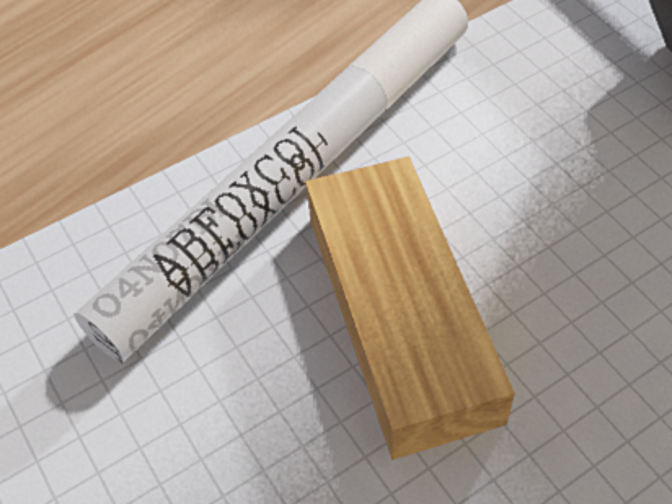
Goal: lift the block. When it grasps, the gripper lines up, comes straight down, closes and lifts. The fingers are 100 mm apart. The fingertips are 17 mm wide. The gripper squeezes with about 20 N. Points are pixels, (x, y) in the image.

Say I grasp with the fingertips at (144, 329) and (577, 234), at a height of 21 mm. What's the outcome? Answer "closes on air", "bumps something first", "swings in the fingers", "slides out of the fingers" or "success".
closes on air
